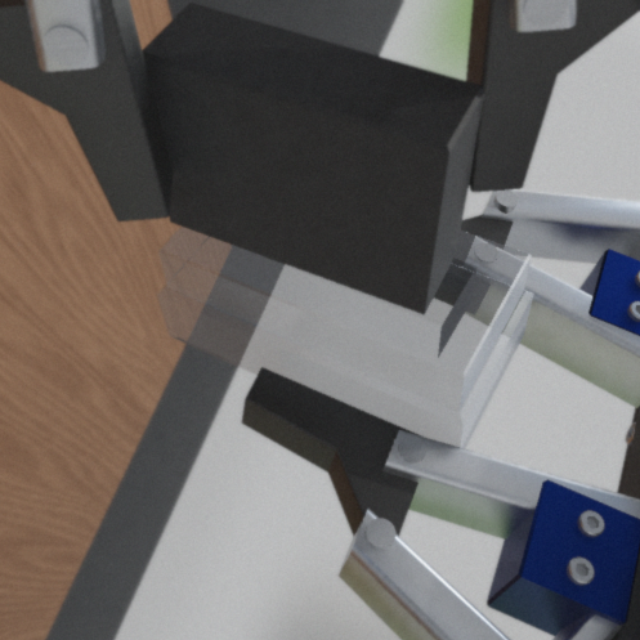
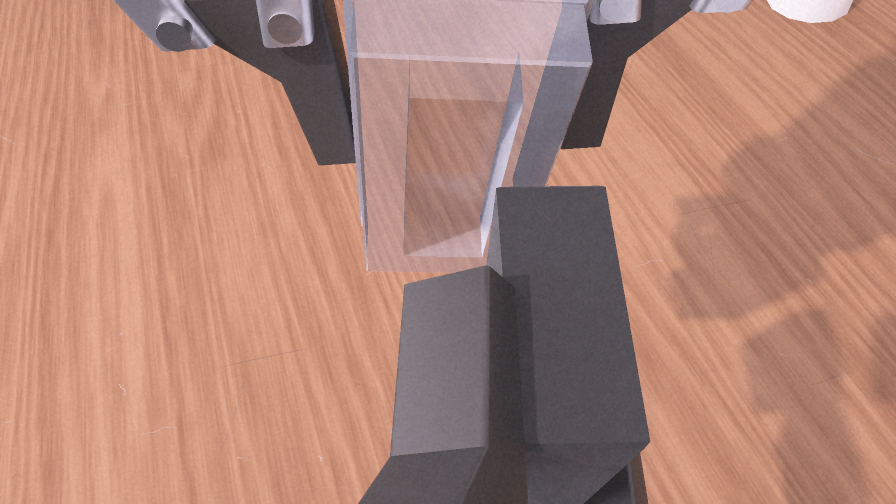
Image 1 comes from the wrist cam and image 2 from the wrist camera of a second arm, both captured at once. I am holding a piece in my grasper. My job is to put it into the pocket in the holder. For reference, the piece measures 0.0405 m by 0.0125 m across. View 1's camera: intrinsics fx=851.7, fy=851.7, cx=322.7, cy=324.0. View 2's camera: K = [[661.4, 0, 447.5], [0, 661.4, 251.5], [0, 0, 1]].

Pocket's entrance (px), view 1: [342, 251]
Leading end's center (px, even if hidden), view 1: [311, 239]
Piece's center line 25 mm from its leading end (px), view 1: [309, 101]
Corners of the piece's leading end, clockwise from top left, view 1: [214, 175], [451, 256], [421, 313], [175, 223]
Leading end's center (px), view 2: [529, 268]
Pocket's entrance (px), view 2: [452, 193]
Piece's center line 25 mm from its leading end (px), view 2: [547, 448]
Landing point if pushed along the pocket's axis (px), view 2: [523, 192]
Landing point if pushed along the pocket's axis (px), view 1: [314, 296]
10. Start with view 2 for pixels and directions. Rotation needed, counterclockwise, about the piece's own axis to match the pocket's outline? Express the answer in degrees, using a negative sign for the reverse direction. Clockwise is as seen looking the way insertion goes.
-3.6
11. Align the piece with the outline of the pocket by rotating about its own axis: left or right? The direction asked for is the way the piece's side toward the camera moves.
Right
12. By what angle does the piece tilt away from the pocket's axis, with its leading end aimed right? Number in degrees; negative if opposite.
-0.6
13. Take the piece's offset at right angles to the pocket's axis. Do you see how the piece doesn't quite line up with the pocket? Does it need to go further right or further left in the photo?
It needs to go further left.
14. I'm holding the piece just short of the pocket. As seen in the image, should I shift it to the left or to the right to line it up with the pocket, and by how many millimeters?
To the left, 10.5 mm
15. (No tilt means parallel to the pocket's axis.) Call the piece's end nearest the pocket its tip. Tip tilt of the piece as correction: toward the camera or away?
As correction, the tip should be tilted 2.5° toward the camera.
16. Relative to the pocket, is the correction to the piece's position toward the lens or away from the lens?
Toward the lens
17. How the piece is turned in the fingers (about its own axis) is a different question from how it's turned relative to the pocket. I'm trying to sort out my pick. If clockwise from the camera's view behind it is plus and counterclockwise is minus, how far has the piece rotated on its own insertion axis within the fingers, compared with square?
29.0°
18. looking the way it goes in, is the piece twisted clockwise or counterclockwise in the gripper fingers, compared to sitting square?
clockwise
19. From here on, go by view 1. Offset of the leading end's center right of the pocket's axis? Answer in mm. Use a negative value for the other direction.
-4.8
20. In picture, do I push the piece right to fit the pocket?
Yes
